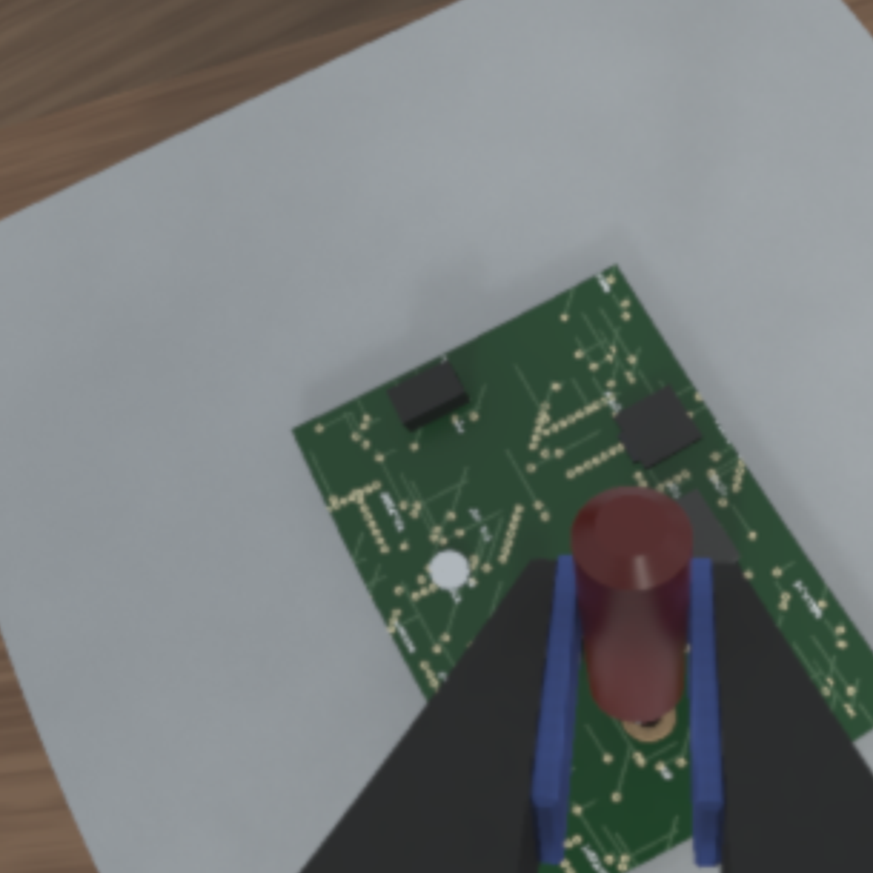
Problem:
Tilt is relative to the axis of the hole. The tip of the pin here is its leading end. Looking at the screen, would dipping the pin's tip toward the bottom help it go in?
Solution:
No
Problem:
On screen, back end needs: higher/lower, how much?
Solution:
Lower, 19°
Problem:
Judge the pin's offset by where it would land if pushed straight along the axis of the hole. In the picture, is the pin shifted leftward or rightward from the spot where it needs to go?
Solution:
It's shifted leftward.
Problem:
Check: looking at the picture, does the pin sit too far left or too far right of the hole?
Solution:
Too far left
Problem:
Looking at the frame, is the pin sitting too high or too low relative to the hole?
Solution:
Too low
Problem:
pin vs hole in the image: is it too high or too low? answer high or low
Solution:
low
